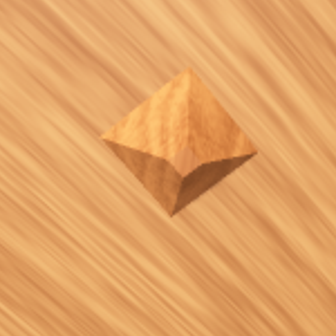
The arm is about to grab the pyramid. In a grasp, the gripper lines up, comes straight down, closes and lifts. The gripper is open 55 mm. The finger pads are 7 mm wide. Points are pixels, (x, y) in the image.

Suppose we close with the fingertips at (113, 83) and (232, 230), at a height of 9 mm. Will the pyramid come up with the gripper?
No.
